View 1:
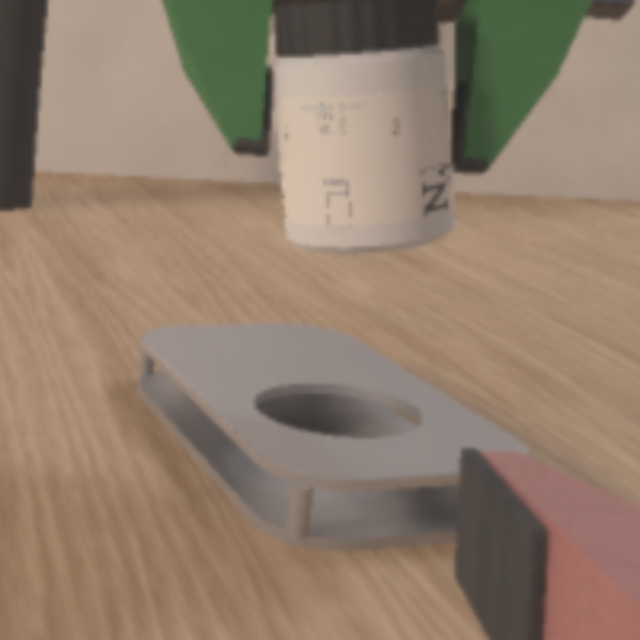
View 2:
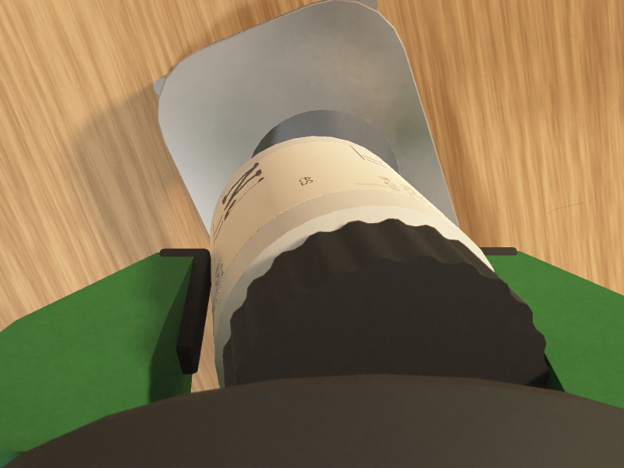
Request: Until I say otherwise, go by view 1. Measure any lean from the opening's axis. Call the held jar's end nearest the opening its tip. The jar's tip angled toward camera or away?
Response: away
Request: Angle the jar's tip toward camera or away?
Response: toward
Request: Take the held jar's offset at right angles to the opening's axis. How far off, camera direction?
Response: 4.1 mm too close to the camera.
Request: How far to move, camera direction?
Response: 4.1 mm away from the camera.
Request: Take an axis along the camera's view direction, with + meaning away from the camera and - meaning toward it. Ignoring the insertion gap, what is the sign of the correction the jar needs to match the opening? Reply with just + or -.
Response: +
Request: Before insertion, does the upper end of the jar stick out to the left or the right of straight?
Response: left
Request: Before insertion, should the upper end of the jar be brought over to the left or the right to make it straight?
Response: right
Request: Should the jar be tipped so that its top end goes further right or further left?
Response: right
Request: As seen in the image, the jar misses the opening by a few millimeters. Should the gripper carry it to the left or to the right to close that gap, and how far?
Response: To the left, 3.9 mm
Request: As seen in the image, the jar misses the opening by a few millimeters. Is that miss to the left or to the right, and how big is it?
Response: To the right, 3.9 mm
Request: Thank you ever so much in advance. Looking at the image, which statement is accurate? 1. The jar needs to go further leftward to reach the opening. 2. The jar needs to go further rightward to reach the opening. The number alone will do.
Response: 1
